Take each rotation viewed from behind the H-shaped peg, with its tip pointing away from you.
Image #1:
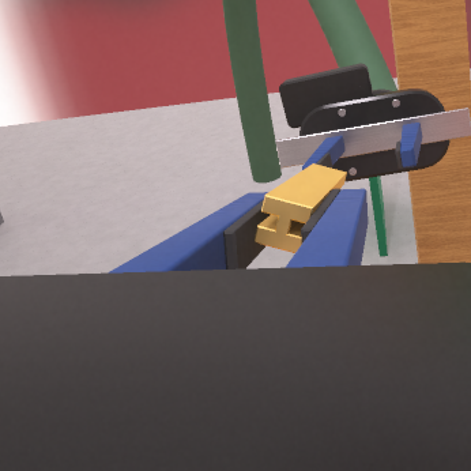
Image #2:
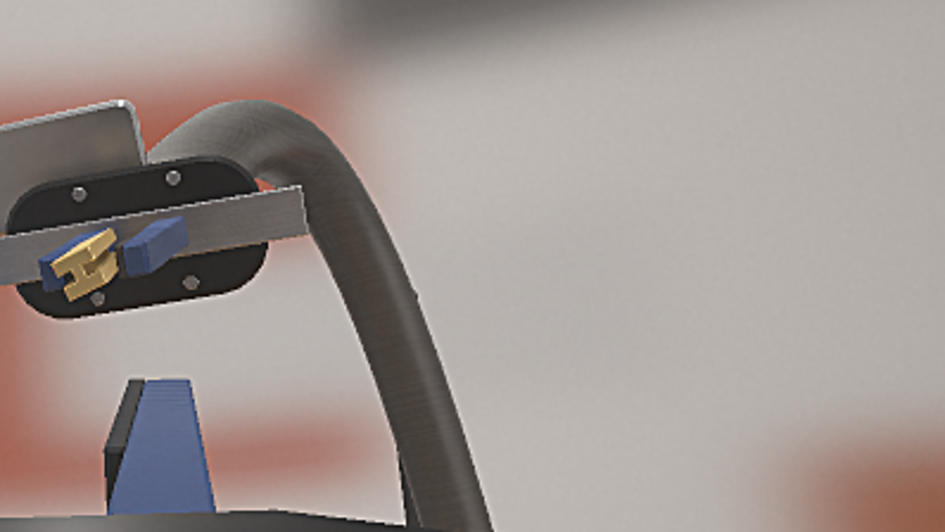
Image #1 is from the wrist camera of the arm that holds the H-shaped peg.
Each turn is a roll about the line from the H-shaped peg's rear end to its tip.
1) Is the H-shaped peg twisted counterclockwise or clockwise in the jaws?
clockwise

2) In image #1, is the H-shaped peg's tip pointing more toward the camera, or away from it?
away

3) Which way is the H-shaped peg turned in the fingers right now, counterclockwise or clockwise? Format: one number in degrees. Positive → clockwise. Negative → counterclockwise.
17

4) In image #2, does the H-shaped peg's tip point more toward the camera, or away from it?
toward
